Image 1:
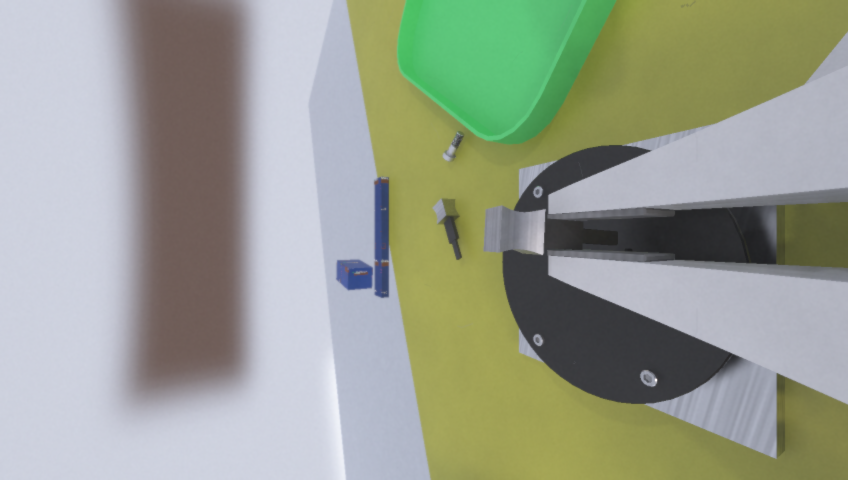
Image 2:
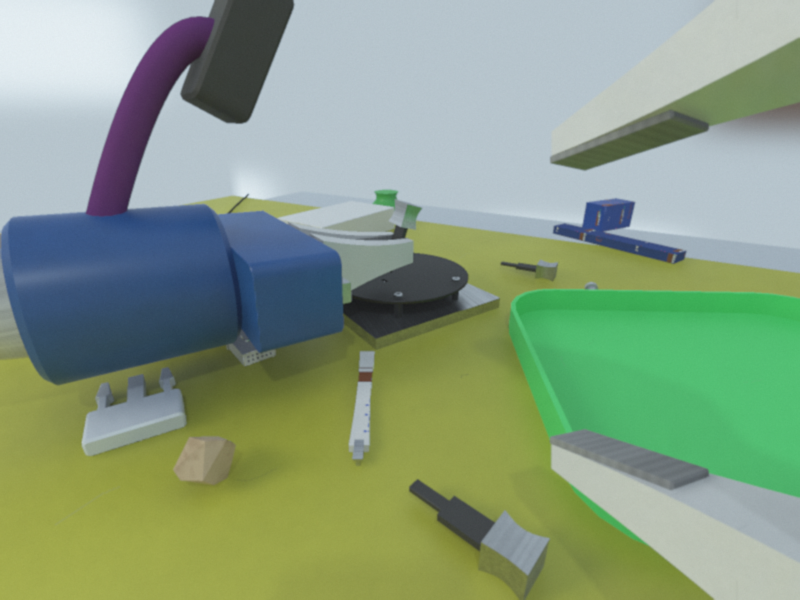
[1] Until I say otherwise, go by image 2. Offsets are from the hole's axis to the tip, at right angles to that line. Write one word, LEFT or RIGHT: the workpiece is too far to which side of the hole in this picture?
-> RIGHT

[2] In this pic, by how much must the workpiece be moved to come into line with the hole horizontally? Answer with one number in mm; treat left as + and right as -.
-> +3 mm

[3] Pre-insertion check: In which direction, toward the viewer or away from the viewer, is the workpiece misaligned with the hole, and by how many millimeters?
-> Toward the viewer, 6 mm

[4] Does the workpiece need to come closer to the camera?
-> No.

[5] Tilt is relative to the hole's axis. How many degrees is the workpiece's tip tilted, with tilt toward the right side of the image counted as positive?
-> -17°

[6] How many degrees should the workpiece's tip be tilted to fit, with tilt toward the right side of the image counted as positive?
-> 17°

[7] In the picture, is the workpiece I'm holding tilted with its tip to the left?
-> Yes

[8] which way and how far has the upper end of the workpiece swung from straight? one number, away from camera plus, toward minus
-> +6°

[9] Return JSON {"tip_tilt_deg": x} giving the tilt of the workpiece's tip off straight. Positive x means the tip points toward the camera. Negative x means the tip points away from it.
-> {"tip_tilt_deg": 6}

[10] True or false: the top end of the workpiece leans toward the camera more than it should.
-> False
